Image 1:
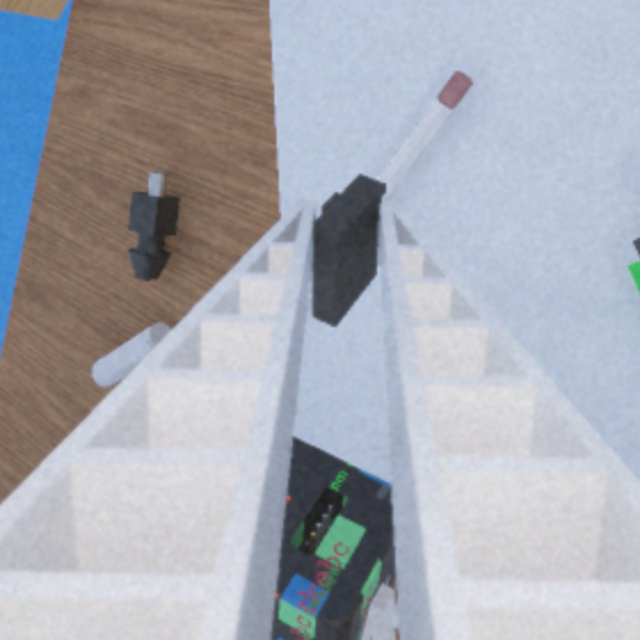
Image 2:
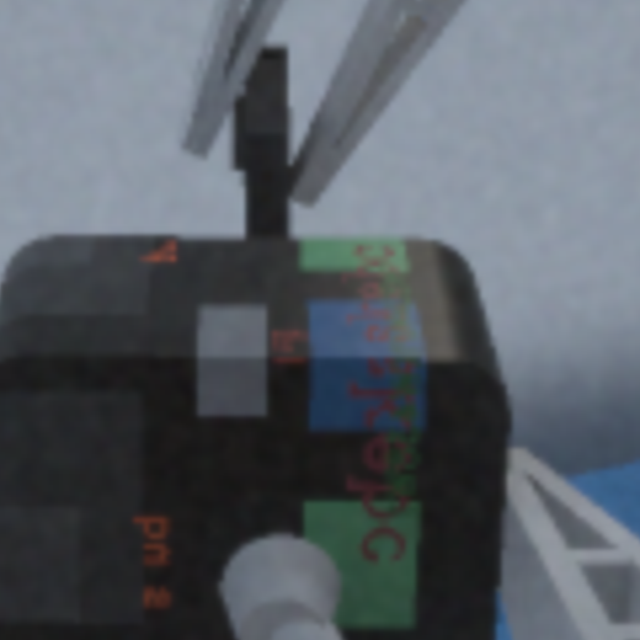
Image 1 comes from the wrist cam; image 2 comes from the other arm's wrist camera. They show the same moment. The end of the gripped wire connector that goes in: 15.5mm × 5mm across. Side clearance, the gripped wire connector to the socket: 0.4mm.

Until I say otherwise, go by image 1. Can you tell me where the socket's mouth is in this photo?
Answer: (319, 520)
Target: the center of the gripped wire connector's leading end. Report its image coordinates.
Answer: (345, 295)
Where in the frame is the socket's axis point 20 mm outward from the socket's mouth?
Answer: (326, 453)
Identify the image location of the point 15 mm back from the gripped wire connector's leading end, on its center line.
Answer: (347, 234)
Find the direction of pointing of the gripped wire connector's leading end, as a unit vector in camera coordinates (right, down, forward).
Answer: [-0.03, 0.83, 0.56]
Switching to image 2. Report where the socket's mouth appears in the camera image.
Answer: (276, 438)
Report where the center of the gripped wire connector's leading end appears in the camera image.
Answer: (266, 196)
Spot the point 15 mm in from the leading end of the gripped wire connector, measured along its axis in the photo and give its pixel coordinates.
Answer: (266, 133)
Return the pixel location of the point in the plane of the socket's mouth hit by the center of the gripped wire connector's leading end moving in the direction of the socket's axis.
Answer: (273, 458)
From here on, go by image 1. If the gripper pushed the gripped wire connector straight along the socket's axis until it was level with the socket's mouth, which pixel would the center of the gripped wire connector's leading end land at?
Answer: (323, 513)
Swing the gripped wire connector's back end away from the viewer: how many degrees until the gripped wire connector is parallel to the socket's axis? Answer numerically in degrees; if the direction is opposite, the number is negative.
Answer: 8
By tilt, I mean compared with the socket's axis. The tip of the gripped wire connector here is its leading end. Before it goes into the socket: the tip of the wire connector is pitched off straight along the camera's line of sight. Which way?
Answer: Away from the lens
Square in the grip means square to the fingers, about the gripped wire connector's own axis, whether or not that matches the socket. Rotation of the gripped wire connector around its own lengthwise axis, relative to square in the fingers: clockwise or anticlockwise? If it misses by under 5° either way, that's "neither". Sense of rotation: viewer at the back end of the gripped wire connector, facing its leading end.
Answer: clockwise
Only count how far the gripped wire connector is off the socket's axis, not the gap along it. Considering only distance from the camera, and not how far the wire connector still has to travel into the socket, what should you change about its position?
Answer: Move it closer to the camera
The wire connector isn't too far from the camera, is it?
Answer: Yes, it is.
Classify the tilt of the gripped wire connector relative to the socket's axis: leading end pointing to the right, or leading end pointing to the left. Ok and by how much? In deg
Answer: 3° right
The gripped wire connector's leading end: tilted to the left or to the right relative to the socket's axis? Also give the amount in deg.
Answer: 3° right
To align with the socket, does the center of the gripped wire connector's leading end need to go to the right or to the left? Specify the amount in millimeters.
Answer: 1 mm left
